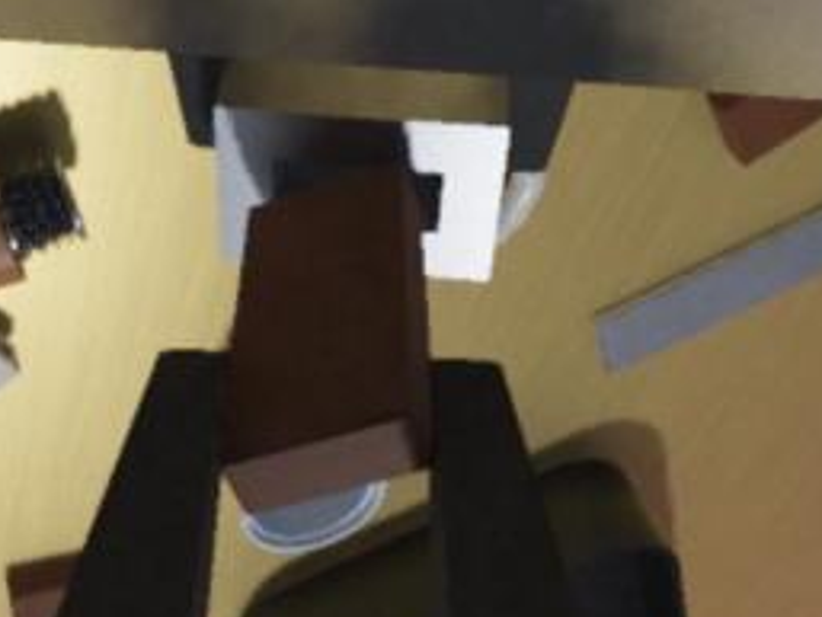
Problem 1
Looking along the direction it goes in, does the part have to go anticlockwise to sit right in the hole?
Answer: No
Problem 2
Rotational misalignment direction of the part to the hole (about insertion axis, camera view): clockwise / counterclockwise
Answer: counterclockwise
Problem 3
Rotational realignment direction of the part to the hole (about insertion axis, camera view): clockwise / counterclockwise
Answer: clockwise
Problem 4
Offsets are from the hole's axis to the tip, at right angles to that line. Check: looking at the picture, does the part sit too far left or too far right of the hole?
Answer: Too far left
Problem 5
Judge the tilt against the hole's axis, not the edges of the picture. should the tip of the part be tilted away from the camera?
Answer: no
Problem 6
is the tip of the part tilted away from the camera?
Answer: yes
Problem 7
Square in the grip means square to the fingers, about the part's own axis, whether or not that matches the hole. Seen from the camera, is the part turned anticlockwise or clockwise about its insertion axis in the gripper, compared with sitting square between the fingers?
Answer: Anticlockwise
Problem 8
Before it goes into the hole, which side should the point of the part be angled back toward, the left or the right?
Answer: It should be angled back toward the right.
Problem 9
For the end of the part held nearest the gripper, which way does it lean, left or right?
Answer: right
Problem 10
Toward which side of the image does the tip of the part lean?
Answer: Left
